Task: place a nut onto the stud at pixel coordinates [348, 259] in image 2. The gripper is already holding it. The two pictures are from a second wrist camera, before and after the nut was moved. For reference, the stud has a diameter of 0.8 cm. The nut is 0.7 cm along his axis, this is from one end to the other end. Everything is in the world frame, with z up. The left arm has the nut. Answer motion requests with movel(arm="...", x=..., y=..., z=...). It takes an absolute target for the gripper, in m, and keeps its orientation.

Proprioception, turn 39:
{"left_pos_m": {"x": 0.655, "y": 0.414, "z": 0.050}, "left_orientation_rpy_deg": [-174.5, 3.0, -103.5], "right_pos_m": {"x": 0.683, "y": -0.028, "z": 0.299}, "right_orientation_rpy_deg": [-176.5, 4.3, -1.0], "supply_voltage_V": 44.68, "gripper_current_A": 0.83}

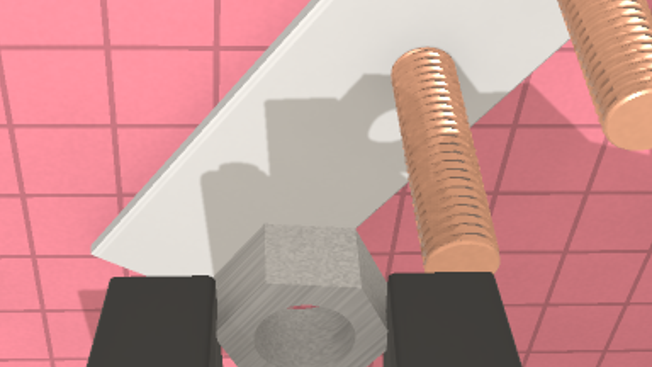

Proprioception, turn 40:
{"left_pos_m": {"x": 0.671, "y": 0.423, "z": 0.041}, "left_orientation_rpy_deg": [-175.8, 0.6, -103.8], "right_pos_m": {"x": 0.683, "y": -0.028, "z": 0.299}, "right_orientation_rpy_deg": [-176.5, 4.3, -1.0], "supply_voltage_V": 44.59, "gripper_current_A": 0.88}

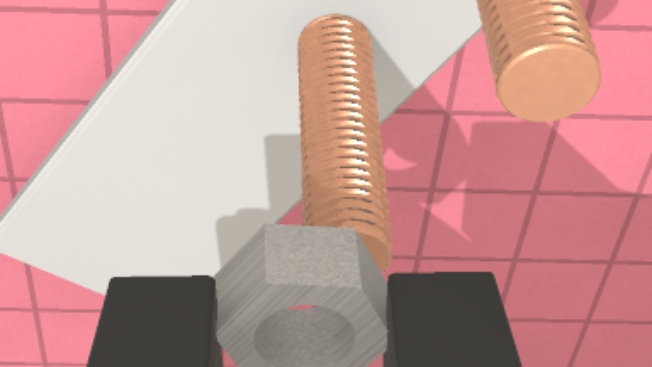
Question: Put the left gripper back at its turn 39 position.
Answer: movel(arm="left", x=0.655, y=0.414, z=0.050)
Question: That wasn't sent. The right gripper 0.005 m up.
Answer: movel(arm="right", x=0.683, y=-0.028, z=0.304)
